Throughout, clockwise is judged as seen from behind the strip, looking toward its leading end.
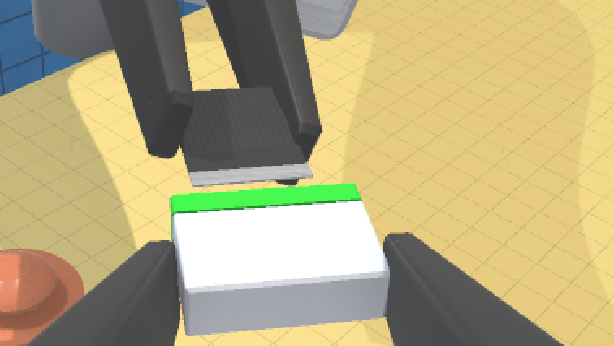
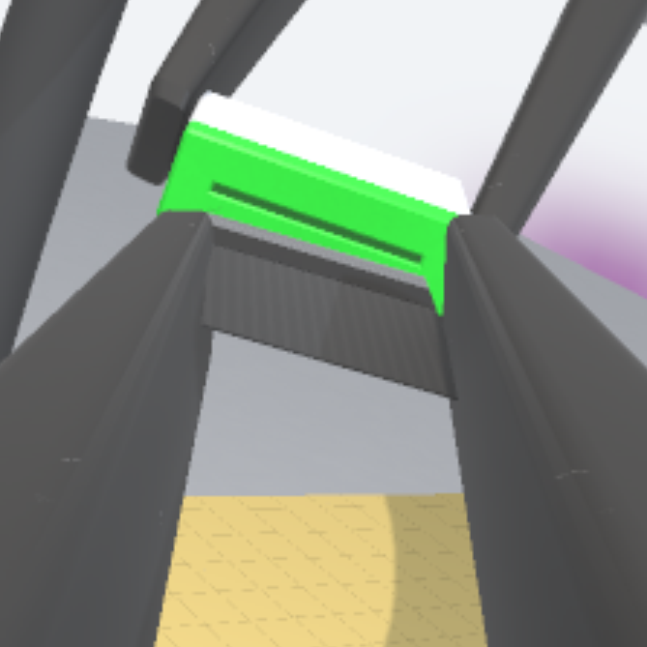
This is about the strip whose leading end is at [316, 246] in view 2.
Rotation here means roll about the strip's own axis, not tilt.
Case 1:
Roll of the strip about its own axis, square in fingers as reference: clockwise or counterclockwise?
Clockwise
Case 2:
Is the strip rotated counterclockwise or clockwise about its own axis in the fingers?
Clockwise
